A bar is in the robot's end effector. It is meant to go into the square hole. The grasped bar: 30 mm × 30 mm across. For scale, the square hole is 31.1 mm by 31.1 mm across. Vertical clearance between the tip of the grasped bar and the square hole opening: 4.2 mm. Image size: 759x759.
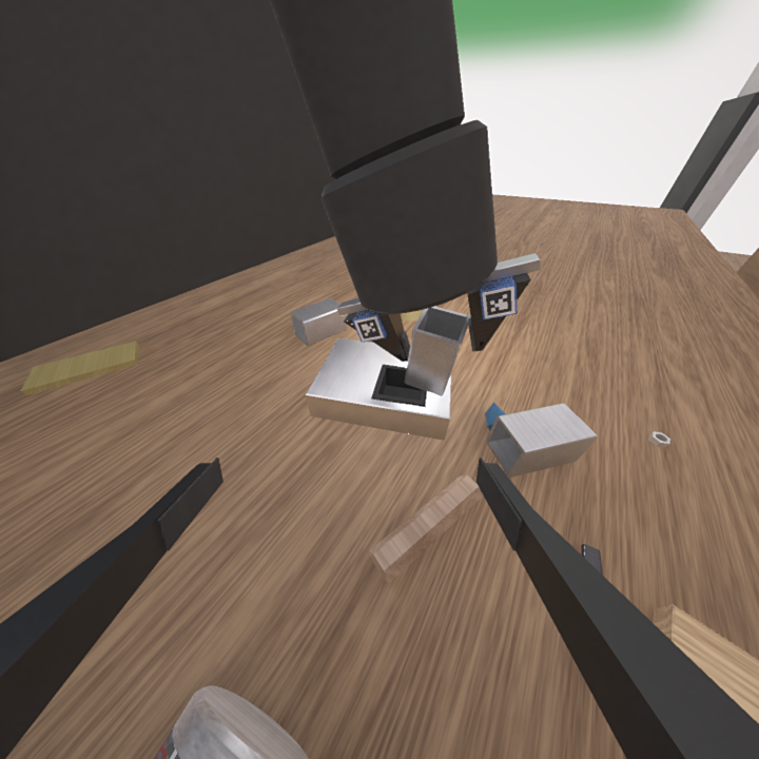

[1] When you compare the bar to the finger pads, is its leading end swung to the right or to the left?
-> Left
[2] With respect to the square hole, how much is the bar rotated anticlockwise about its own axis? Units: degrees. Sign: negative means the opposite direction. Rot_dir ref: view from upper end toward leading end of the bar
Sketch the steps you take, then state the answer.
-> Across its leading end, its midline runs from (410, 369) to (448, 382)
Matched to the square hole, that would run from (409, 372) to (448, 379)
So it's rolled about 12° clockwise
=> -12
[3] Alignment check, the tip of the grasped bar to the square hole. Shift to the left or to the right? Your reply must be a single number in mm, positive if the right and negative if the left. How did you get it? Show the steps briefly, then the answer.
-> Leading end at (428, 375), square hole at (402, 382)
Gap along the axis ≈ 4.2 mm
Pushed straight in, it lands at (428, 380)
Its miss has a component of 25.2 px to the right
Scale that way ≈ 1.32 px/mm
Offset = 25.2 / 1.32 = 19.1 mm
=> -19.1
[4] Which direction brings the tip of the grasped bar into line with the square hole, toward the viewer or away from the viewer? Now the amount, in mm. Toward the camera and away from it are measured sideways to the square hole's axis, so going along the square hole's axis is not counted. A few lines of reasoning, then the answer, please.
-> Leading end at (428, 375), square hole at (402, 382)
Gap along the axis ≈ 4.2 mm
Pushed straight in, it lands at (428, 380)
Its miss has a component of 6.2 px away from the viewer
Scale that way ≈ 0.87 px/mm
Offset = 6.2 / 0.87 = 7.1 mm
=> Toward, 7.1 mm
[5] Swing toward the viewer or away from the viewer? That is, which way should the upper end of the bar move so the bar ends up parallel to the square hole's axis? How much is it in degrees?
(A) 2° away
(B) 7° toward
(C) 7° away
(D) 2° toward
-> C
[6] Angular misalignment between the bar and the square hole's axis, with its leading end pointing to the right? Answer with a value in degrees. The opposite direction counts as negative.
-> -3
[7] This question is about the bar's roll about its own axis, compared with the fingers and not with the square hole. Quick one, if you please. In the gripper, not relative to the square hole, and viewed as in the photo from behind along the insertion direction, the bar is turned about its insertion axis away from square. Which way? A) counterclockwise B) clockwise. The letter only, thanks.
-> B
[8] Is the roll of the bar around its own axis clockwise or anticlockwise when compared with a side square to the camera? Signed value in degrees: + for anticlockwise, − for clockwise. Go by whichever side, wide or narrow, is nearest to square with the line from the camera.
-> -6
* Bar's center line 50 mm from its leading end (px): (442, 323)
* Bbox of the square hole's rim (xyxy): [378, 367, 424, 400]
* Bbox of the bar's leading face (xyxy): [403, 357, 452, 397]
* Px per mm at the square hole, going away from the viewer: 0.9
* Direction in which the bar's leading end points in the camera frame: [-0.02, 0.65, 0.76]
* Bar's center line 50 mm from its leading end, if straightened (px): (438, 317)
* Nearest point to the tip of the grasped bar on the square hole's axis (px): (402, 378)
